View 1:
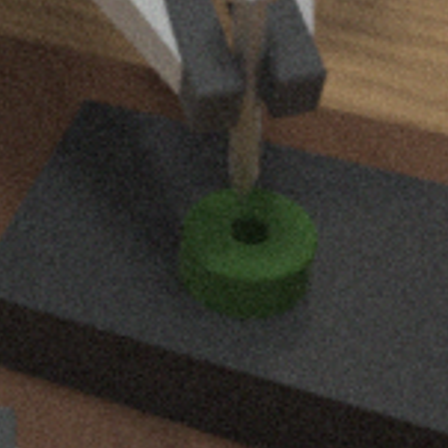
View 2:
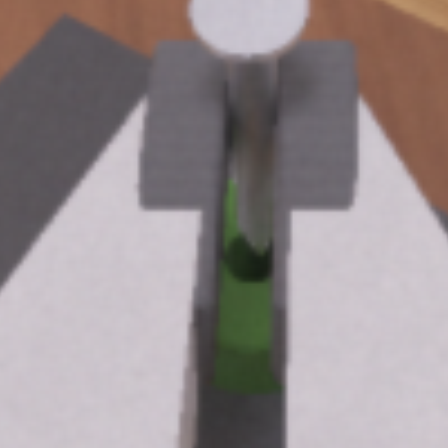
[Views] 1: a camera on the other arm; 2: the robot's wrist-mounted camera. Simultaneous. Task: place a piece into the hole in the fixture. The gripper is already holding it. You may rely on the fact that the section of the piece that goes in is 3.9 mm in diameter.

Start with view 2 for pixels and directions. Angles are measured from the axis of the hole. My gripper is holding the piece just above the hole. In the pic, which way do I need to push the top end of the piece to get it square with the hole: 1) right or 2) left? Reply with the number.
2
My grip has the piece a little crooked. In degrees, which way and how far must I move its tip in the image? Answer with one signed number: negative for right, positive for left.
-3°
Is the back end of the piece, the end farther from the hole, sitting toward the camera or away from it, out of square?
Toward the camera
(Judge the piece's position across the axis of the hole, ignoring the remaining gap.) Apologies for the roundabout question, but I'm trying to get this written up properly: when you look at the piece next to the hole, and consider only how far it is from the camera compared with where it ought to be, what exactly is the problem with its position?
It's too close to the camera
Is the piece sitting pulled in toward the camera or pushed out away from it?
Pulled in toward the camera, 1.8 mm.
